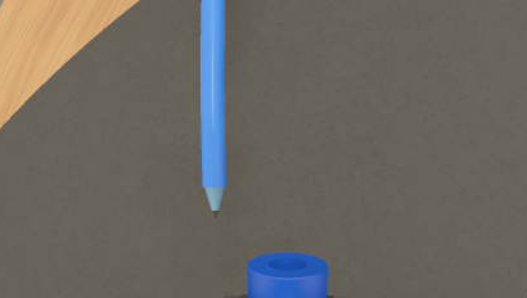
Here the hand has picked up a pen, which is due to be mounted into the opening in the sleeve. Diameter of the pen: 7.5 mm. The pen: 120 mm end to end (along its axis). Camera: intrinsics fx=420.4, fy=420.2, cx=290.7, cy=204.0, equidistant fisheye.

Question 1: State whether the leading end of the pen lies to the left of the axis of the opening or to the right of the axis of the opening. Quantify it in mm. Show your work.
Leading end at [215, 218], opening at [287, 264]
Gap along the axis ≈ 9.9 mm
Pushed straight in, it lands at [216, 247]
Its miss has a component of 71.0 px to the left
Scale that way ≈ 3.24 px/mm
Offset = 71.0 / 3.24 = 21.9 mm
Final answer: left, 21.9 mm
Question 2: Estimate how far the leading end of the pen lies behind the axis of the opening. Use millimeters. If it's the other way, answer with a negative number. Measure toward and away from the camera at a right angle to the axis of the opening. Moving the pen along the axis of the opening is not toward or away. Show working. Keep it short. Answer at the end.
Leading end at [215, 218], opening at [287, 264]
Gap along the axis ≈ 9.9 mm
Pushed straight in, it lands at [216, 247]
Its miss has a component of 17.2 px away from the viewer
Scale that way ≈ 0.97 px/mm
Offset = 17.2 / 0.97 = 17.7 mm
Final answer: 17.7
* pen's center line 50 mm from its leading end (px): [212, 61]
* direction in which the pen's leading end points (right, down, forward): [0.00, 0.98, 0.19]
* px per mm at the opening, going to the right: 3.4
